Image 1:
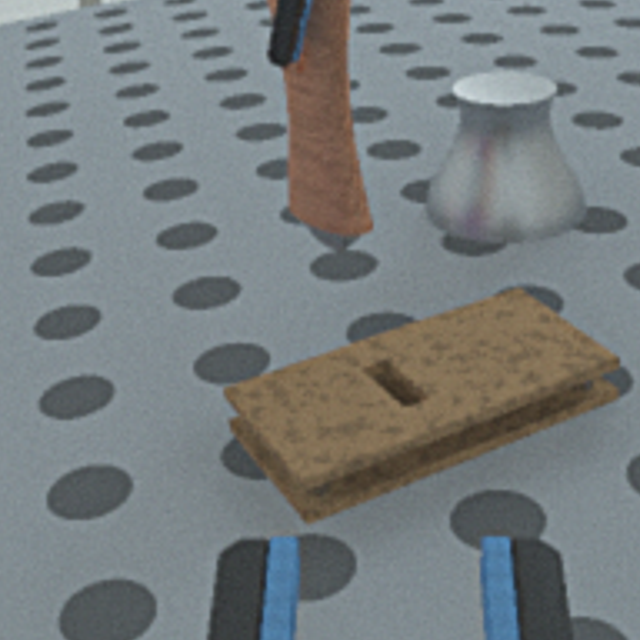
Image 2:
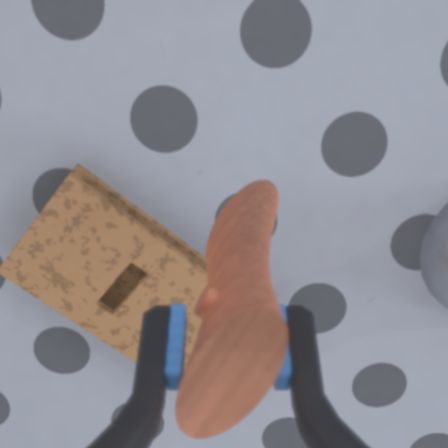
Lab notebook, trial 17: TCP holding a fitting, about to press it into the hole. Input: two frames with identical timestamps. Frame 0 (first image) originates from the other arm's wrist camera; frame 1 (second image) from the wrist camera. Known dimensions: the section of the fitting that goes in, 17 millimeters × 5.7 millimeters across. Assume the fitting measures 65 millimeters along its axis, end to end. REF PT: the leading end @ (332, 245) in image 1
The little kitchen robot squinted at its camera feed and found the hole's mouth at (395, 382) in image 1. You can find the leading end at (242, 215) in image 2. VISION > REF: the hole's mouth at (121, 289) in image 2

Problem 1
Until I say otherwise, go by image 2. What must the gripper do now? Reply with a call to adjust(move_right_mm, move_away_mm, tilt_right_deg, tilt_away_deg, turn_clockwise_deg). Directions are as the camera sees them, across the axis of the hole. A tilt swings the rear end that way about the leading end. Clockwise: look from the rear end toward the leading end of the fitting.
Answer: adjust(-27.9, 32.8, 3, -1, 11)
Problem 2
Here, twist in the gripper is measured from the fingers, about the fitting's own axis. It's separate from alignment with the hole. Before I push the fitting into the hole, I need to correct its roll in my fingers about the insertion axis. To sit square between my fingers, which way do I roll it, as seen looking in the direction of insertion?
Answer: Counterclockwise
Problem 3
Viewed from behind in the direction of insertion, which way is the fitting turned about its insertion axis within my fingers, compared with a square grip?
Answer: Clockwise
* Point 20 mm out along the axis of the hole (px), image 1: (389, 295)
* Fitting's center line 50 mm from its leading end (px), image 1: (311, 38)
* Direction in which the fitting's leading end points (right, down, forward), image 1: [0.07, 0.77, 0.63]
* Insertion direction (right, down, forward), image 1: [0.05, 0.80, 0.60]
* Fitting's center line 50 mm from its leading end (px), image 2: (233, 324)
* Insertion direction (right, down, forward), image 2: [0.00, -0.43, 0.90]
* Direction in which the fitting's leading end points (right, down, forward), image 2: [0.05, -0.43, 0.90]
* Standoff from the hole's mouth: 11 mm
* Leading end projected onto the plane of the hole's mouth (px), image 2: (241, 199)
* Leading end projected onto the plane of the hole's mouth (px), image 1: (336, 288)
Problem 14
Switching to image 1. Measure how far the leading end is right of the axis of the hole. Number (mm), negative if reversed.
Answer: -11
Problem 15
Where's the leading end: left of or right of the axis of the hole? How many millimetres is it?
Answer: Left, 11 mm
